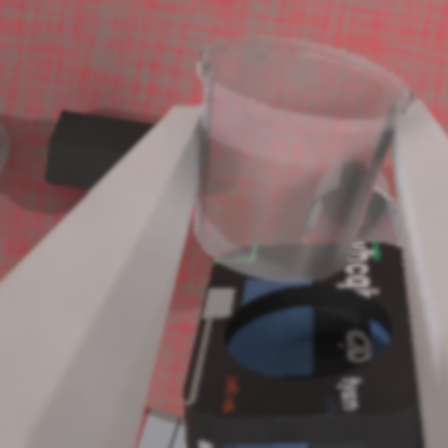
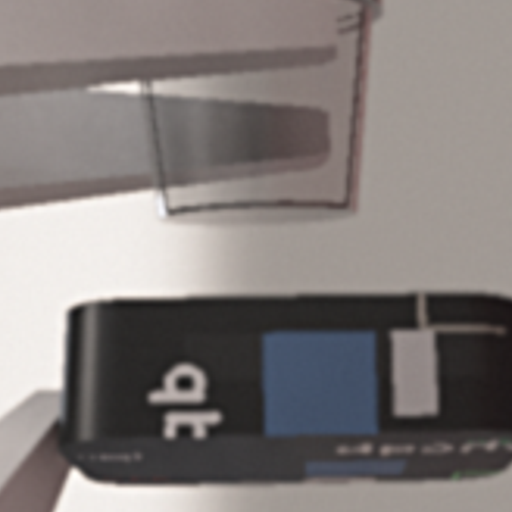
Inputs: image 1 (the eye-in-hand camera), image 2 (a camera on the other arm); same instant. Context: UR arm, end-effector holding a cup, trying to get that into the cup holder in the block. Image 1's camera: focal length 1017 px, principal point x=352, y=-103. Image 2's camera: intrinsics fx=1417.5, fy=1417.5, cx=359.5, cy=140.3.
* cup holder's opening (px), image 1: x=308, y=327
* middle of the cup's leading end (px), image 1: x=272, y=237
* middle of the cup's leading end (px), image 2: x=257, y=217
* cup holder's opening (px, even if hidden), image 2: x=268, y=336
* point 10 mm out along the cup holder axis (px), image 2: x=268, y=260
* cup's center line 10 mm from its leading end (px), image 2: x=255, y=144
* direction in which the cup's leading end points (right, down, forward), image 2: [0.04, 0.99, -0.14]
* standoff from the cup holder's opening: 17.8 mm
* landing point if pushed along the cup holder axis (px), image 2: x=257, y=346
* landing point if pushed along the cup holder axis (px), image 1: x=275, y=333
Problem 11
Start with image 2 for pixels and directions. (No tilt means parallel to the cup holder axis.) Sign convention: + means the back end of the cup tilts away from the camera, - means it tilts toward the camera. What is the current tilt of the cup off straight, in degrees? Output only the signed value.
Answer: -13.2
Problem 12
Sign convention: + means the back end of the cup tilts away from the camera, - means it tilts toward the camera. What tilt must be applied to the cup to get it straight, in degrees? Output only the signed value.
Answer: +13.2
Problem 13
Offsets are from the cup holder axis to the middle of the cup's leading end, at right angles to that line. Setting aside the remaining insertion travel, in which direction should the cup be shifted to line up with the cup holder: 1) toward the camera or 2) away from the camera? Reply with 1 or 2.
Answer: 1
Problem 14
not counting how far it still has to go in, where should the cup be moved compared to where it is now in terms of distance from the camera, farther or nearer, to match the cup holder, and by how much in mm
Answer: nearer, 5.7 mm
